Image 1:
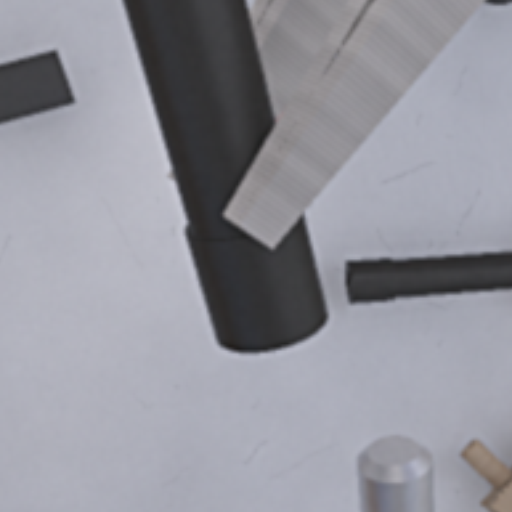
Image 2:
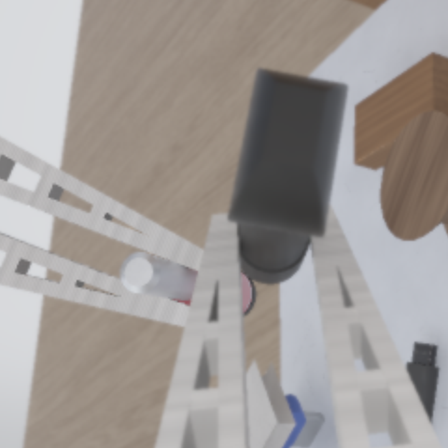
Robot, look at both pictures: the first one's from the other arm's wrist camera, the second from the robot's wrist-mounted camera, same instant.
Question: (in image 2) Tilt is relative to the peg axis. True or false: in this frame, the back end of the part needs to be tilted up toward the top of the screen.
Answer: False

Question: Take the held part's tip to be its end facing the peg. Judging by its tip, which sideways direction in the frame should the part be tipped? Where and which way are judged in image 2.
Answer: Right

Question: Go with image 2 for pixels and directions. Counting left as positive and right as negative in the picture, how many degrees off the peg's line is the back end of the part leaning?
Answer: -9°

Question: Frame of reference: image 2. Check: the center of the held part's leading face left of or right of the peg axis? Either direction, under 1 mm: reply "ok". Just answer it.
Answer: Right

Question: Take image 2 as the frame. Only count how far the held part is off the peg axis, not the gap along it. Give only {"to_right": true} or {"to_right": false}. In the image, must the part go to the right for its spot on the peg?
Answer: {"to_right": false}

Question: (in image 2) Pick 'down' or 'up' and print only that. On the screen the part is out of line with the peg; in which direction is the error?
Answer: up

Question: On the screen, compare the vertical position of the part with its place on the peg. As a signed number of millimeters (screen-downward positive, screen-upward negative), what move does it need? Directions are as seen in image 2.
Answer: +3.9 mm
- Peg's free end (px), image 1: (394, 450)
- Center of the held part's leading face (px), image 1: (273, 328)
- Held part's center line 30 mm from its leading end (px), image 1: (201, 63)
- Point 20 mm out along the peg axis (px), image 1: (384, 275)
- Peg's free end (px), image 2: (138, 272)
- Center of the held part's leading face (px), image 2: (270, 249)
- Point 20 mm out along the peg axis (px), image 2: (108, 264)
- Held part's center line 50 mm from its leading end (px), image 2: (283, 182)
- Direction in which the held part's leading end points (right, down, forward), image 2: [-0.11, 0.29, 0.95]
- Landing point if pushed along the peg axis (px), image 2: (271, 250)
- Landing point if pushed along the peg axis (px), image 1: (275, 345)
